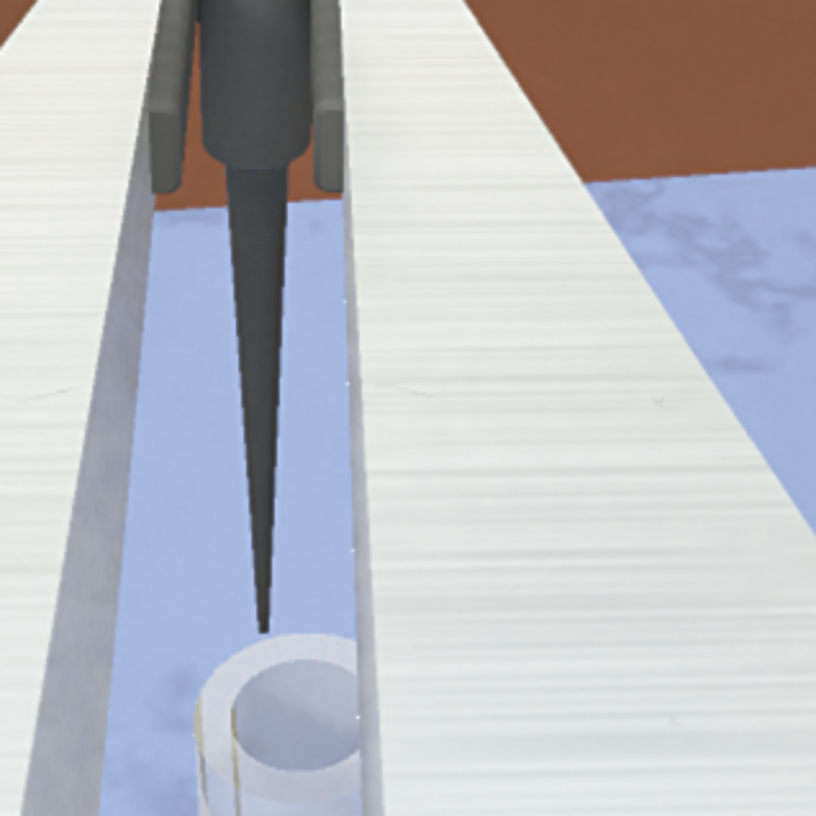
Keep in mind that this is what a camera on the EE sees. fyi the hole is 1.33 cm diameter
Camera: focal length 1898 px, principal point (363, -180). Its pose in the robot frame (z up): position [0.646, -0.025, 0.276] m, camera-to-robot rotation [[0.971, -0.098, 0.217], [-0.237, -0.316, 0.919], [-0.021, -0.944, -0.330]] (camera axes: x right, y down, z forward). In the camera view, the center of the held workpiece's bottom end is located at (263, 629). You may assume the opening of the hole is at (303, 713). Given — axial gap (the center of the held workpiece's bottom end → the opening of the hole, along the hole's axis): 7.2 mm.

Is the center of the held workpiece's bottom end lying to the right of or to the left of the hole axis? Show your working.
Tip at (263, 629), hole at (303, 713)
Gap along the axis ≈ 7.2 mm
Pushed straight in, it lands at (266, 692)
Its miss has a component of 35.5 px to the left
Scale that way ≈ 10.89 px/mm
Offset = 35.5 / 10.89 = 3.3 mm
Answer: left

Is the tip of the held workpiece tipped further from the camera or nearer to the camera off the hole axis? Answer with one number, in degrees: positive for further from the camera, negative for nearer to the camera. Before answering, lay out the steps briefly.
If it were straight, the held workpiece would be seen about 48° from end-on
It's seen about 42° from end-on
Its upper end leans 48 - 42 = 6° nearer to the camera, so its tip points further from the camera
Answer: 6

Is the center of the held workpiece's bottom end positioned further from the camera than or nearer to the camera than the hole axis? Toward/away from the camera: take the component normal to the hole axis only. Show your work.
Tip at (263, 629), hole at (303, 713)
Gap along the axis ≈ 7.2 mm
Pushed straight in, it lands at (266, 692)
Its miss has a component of 23.9 px further from the camera
Scale that way ≈ 8.33 px/mm
Offset = 23.9 / 8.33 = 2.9 mm
Answer: further

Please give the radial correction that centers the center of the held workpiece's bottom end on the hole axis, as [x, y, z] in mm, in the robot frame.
[2.7, -3.4, 0.0]

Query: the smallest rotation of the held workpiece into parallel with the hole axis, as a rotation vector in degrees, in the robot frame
[-5, -1, 0]

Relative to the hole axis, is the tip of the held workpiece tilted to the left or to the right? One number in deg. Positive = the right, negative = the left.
-1
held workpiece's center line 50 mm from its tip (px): (257, 174)
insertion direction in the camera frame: [0.02, 0.94, 0.33]
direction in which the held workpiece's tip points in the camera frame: [-0.01, 0.91, 0.41]
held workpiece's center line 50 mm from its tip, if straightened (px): (240, 144)
